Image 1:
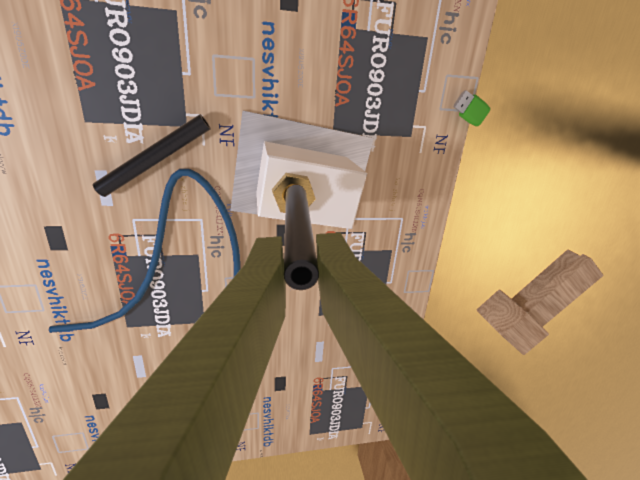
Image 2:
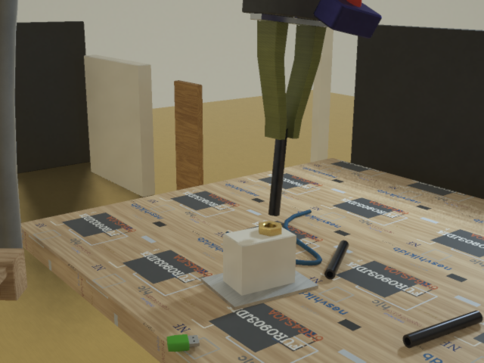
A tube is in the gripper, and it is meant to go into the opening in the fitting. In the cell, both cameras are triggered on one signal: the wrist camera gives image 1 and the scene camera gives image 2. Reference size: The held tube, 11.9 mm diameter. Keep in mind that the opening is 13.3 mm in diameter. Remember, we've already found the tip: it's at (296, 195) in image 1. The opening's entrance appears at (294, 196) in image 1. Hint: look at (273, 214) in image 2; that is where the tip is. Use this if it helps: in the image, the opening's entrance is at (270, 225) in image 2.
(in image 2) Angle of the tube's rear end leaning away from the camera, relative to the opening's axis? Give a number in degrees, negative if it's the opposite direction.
4
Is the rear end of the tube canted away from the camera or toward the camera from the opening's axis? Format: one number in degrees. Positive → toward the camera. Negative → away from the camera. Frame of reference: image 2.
-4
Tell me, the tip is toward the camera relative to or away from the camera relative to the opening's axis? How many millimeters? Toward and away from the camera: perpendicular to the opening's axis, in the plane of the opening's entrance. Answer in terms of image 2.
Toward, 3.0 mm
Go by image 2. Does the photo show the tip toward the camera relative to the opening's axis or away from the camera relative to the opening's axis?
Toward
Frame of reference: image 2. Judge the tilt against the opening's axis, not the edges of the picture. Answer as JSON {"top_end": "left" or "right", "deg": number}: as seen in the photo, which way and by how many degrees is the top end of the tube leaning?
{"top_end": "right", "deg": 4}
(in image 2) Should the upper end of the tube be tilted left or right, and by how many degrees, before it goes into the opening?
Left, 4 degrees
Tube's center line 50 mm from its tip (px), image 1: (298, 229)
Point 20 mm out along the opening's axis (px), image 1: (298, 206)
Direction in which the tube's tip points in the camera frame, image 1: [-0.08, -0.42, 0.90]
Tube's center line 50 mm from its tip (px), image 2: (278, 167)
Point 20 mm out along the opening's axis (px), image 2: (270, 206)
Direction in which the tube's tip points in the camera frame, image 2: [-0.08, 0.97, 0.22]
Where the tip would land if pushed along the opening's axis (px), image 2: (273, 226)
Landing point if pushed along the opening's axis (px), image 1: (293, 188)
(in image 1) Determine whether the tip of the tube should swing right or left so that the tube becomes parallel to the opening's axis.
Left
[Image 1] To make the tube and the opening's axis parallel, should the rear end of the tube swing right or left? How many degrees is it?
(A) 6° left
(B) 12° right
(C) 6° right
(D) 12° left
C
